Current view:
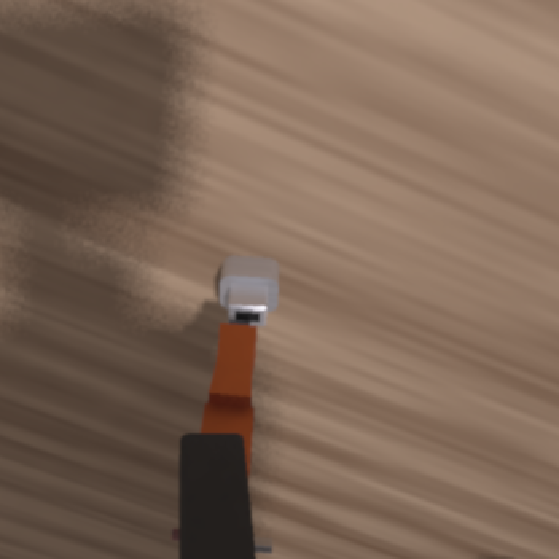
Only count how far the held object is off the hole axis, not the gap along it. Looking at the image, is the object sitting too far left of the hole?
Yes
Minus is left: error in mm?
-1.2 mm
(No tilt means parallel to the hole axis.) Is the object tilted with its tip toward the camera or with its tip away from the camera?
It's tilted 12° with its tip away from the camera.
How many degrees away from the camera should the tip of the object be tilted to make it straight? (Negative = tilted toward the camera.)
-12°
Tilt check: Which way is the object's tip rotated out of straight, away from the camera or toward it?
The tip is rotated 12° away from the camera.
